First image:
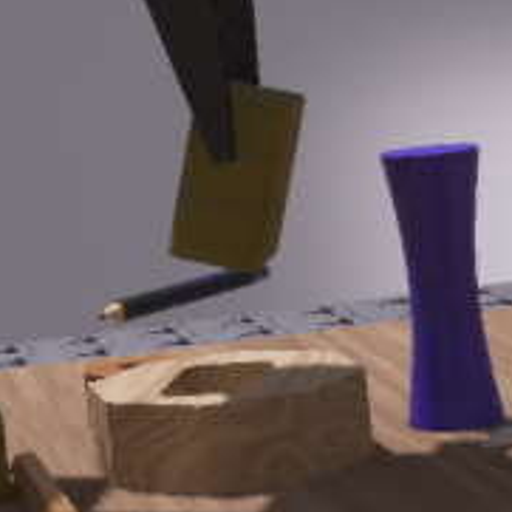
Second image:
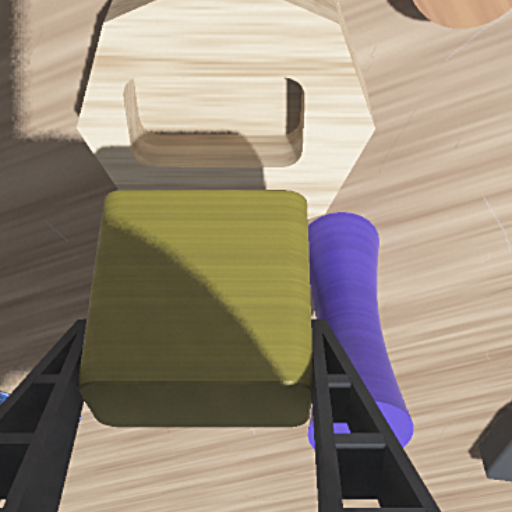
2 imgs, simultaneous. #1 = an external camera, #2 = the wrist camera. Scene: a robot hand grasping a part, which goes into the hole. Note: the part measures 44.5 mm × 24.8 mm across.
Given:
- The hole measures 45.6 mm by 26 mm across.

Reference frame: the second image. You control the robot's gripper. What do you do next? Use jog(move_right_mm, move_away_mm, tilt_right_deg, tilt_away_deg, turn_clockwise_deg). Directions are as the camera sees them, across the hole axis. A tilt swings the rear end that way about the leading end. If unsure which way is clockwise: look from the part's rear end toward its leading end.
jog(-0.6, -5.1, -2, -16, 0)
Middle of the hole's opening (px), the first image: x=217, y=378
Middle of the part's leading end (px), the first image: x=223, y=253
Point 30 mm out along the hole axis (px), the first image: x=206, y=270
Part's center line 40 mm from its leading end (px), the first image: x=249, y=109
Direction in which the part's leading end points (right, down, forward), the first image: [-0.16, 0.98, 0.14]
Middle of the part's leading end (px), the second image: x=208, y=222
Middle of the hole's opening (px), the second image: x=215, y=124
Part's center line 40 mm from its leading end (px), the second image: x=200, y=385
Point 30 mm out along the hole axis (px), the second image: x=208, y=192
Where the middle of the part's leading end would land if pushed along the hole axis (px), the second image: x=216, y=141
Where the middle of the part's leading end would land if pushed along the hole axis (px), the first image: x=236, y=377
